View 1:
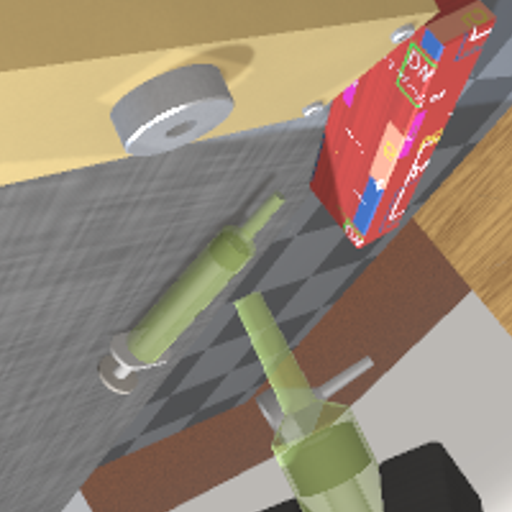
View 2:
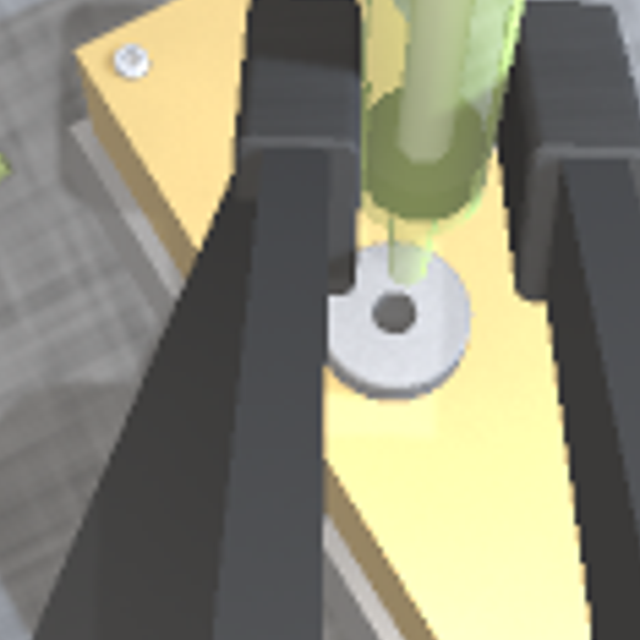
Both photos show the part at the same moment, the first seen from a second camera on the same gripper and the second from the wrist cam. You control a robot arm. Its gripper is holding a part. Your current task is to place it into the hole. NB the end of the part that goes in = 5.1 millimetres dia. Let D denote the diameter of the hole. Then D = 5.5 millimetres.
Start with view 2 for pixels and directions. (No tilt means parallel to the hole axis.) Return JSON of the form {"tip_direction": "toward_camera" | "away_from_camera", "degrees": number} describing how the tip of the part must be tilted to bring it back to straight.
{"tip_direction": "away_from_camera", "degrees": 4}

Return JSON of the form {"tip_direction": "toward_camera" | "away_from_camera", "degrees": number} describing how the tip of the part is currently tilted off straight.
{"tip_direction": "toward_camera", "degrees": 4}

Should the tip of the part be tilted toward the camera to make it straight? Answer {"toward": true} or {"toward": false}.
{"toward": false}

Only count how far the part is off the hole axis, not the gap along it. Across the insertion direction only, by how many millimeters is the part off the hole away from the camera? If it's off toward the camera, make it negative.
-5 mm

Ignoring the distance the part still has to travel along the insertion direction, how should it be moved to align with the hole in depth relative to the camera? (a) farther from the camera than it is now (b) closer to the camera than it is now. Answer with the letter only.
a
